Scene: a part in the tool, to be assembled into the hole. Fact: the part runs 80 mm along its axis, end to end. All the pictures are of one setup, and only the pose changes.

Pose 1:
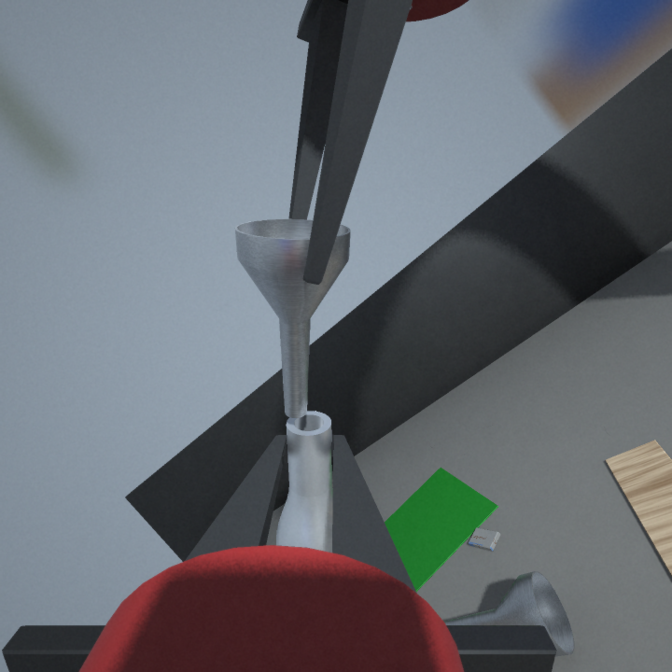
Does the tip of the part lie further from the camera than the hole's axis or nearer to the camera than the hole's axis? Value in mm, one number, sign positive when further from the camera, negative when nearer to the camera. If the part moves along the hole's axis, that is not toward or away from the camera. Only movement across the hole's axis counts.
-1
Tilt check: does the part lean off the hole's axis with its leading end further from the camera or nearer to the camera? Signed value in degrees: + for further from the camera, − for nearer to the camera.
7.2

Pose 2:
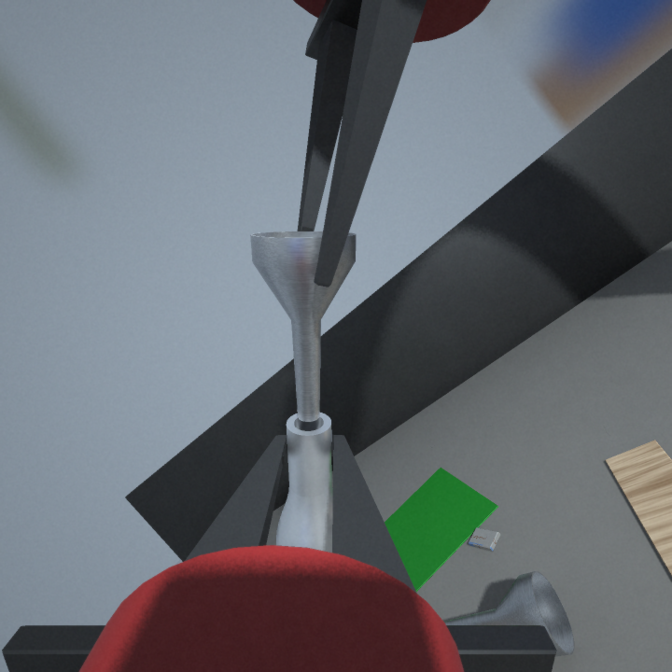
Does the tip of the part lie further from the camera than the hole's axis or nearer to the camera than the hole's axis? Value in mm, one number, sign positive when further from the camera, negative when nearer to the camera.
0
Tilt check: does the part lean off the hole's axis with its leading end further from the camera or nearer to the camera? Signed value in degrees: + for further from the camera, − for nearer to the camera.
0.0

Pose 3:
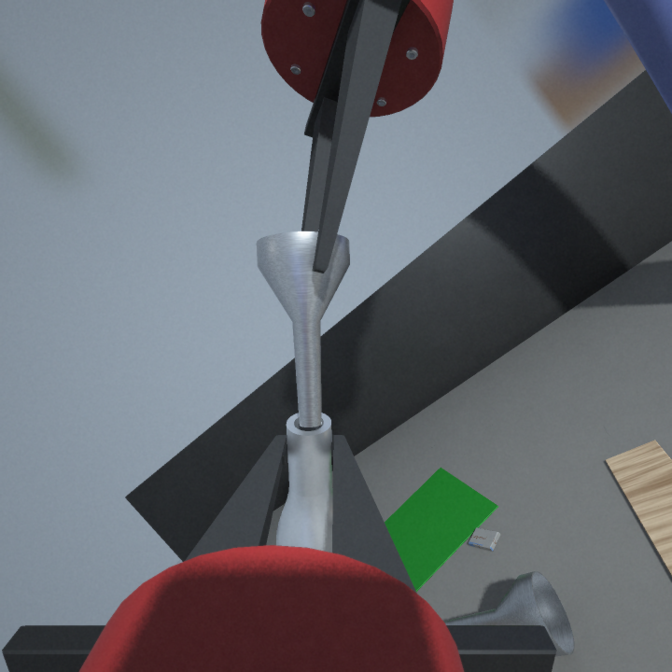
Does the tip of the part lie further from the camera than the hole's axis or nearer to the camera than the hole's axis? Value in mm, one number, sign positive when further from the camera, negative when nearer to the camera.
-5
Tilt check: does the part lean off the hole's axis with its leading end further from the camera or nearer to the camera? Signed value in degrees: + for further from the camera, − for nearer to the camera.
-17.3

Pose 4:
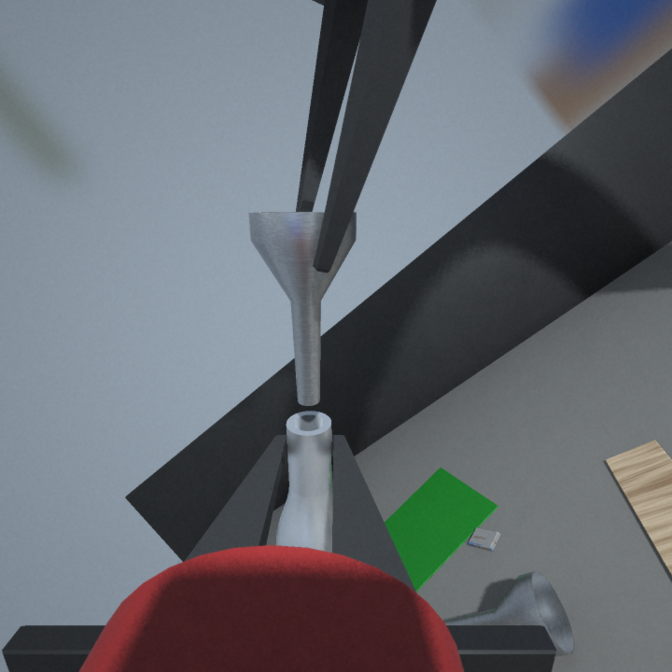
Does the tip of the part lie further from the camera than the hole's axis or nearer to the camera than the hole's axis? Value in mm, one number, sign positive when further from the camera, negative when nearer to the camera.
0
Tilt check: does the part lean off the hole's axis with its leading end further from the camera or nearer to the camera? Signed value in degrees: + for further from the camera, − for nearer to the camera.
0.2

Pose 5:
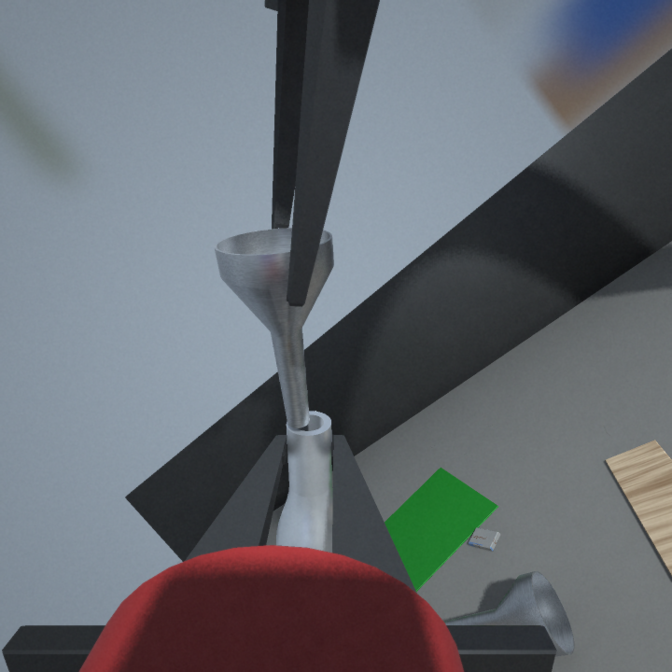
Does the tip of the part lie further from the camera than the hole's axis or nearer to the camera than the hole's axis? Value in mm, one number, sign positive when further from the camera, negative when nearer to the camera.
-4
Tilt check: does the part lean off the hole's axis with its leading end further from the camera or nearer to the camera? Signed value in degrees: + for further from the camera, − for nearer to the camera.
7.9

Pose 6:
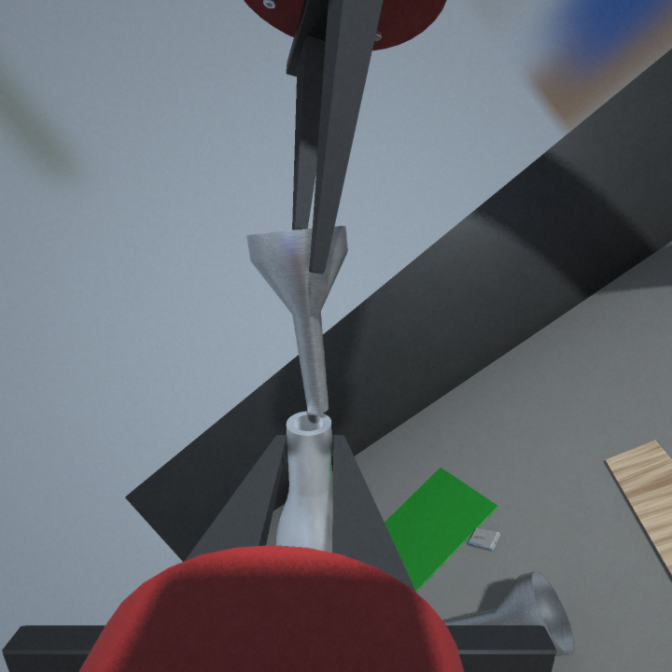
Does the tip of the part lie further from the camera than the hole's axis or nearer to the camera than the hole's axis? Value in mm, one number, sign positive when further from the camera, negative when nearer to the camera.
4
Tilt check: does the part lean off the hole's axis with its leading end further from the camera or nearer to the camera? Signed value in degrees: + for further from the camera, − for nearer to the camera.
-3.7

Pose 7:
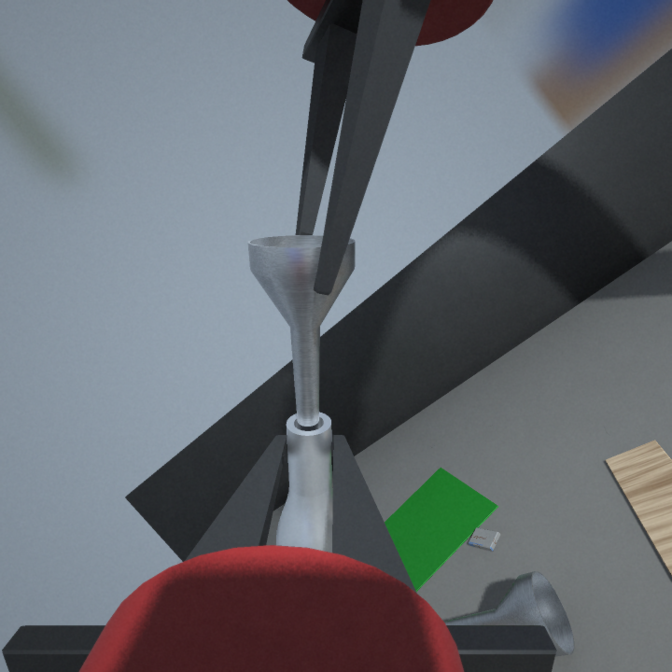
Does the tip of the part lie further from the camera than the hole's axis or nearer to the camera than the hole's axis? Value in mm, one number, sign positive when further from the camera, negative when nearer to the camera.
0
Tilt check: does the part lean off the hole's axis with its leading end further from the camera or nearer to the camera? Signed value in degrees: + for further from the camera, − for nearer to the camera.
2.2

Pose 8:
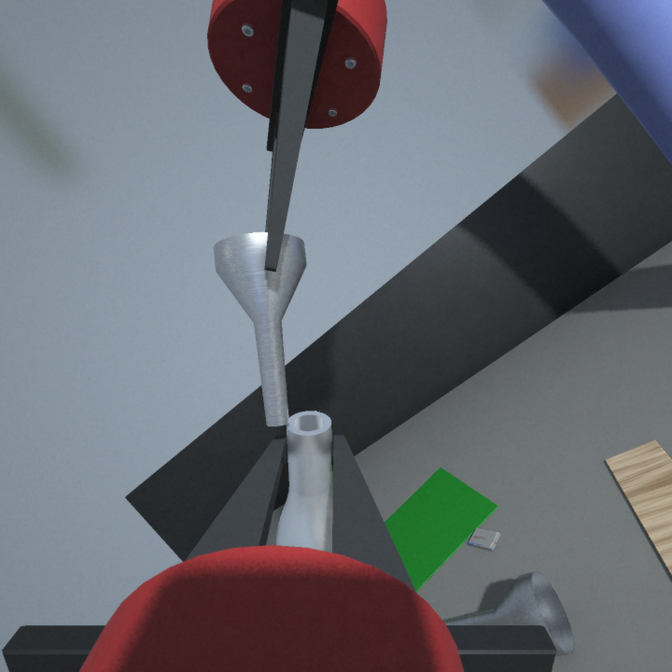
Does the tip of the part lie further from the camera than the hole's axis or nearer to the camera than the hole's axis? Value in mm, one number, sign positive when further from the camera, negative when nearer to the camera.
-2
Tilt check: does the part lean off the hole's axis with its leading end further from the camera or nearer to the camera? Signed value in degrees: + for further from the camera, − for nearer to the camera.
-21.1
